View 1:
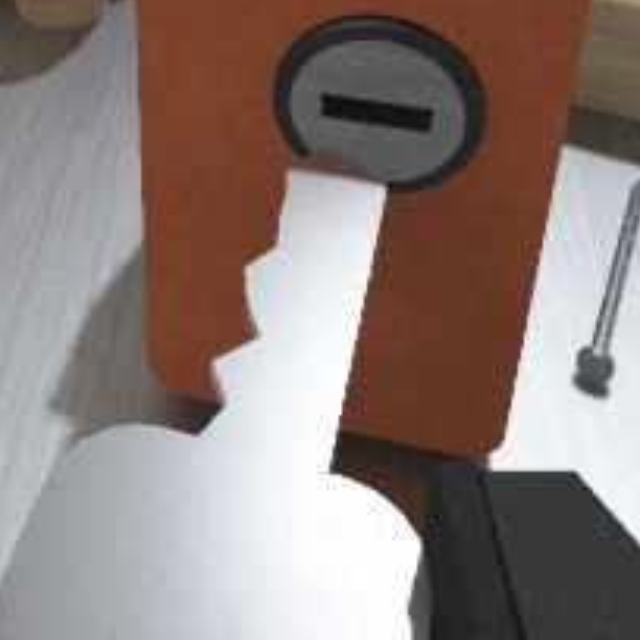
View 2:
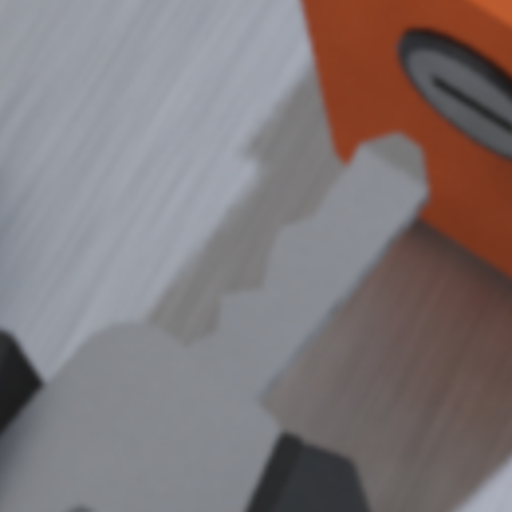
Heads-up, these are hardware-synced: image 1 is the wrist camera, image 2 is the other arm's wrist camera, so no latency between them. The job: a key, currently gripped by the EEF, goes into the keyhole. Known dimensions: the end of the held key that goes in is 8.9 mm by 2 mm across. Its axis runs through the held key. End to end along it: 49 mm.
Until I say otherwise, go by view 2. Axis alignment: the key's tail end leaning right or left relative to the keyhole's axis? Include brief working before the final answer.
Leading end at (411,144)
30 mm back along its center line: (196,399)
If it were straight, that would be at (206,403)
The difference has a component of 10.7 px left
At about 11.45 px/mm, that's 10.7 / 11.45 = 0.9 mm
Its tail end leans asin(0.9 / 30) = 2° that way, so its leading end points right
So: left

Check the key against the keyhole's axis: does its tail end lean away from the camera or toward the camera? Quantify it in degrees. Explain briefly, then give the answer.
If it were straight, the key would be seen about 72° from end-on
It's seen about 76° from end-on
Its tail end leans 76 - 72 = 4° away from the camera, so its leading end points toward the camera
So: 4° away

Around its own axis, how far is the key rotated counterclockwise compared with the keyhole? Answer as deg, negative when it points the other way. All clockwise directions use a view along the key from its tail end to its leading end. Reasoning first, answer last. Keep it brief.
Across its leading end, its midline runs from (400,136) to (422,152)
Matched to the keyhole, that would run from (400,136) to (422,152)
So it's rolled about 0°
So: 0

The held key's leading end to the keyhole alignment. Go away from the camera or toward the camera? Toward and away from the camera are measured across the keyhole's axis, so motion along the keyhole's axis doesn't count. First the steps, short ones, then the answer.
View 2: leading end at (411,144), keyhole at (473,104)
View 1: leading end at (336,161), keyhole at (375,112)
Let g be the gap along the axis, d the offset away from view 2's camera, and s the offset to the right in view 2
s ≈ -2.2 mm
In view 2 it looks 6.4 mm out along the axis: 0.94 g + 0.33 d = 6.4
In view 1 it looks 4.5 mm out along the axis: 0.6 g + 0.77 d + 0.2 s = 4.5
Solving: g = 6.3 mm, d = 1.5 mm
So: toward

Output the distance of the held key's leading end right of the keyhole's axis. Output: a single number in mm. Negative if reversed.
-2.2

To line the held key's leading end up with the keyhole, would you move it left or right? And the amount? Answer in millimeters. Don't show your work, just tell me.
2.2 mm right
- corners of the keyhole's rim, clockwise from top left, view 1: (322,92), (433,109), (430,133), (320,116)
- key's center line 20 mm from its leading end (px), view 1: (279,366)
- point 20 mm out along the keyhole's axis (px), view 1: (347,286)
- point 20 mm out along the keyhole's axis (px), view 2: (342,271)
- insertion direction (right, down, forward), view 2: [0.56, -0.73, 0.39]
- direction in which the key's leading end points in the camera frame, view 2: [0.60, -0.72, 0.33]
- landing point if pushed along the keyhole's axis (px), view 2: (451,93)
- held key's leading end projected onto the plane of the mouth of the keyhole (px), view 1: (345,114)

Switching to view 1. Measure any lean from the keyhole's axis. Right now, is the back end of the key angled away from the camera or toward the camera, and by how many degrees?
Away from the camera, 3 degrees

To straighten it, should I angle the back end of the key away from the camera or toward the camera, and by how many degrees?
Toward the camera, 3 degrees
